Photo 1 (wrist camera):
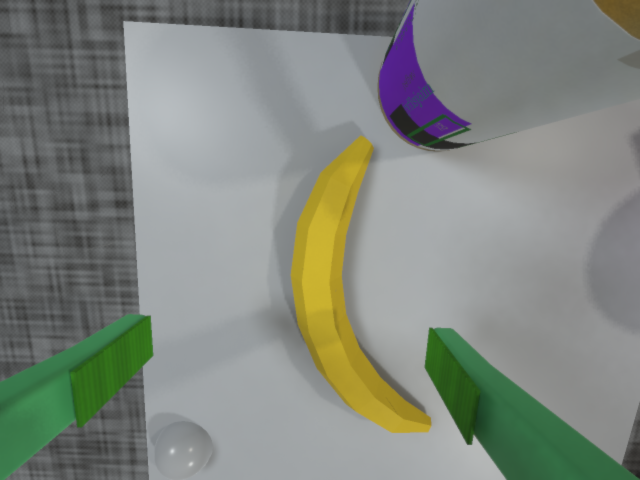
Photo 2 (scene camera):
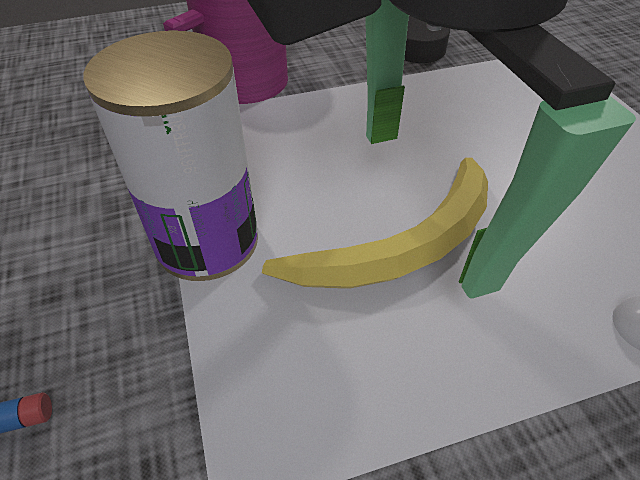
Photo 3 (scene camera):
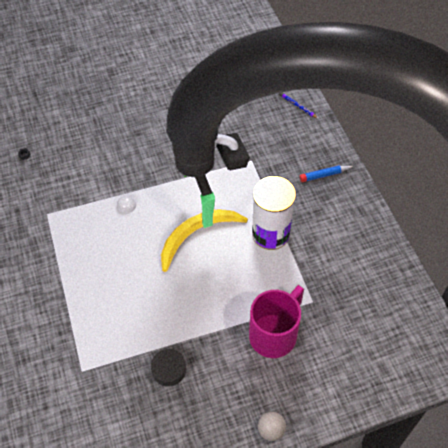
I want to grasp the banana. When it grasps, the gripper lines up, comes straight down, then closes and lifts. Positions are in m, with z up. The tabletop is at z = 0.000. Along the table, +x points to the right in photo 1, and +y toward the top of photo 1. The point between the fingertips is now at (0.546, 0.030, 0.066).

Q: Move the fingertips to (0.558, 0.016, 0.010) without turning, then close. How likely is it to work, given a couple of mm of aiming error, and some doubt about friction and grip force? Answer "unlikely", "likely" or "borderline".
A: borderline

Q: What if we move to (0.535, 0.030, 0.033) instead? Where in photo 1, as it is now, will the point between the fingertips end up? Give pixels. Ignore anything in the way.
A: (273, 305)

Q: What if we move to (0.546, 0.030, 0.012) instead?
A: (300, 290)

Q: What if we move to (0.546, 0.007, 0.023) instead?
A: (299, 340)
